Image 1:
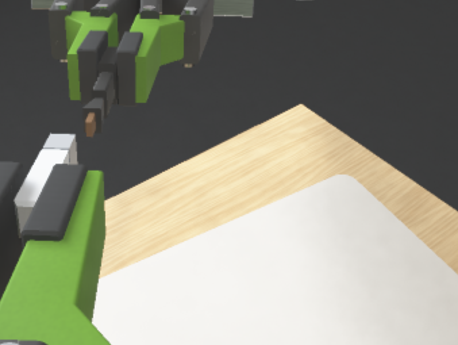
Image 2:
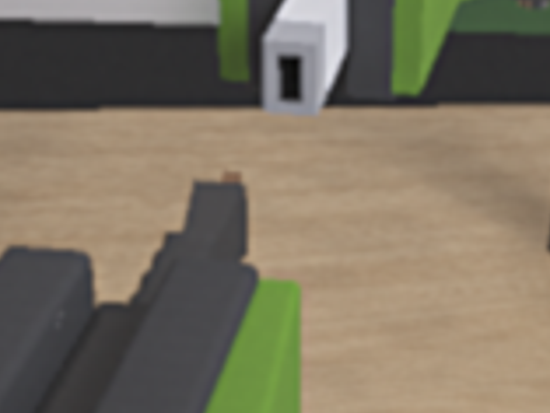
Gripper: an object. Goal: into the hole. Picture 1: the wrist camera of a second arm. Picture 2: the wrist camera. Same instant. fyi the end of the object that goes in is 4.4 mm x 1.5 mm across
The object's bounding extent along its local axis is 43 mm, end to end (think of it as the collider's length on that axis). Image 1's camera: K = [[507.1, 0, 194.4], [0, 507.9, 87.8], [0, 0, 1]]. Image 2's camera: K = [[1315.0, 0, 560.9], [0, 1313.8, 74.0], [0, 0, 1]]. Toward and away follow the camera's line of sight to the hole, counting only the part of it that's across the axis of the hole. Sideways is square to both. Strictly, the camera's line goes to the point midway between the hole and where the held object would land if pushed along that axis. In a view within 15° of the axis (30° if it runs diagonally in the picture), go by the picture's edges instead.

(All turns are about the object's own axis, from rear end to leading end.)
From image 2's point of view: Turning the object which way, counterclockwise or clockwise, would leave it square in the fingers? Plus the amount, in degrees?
0 deg
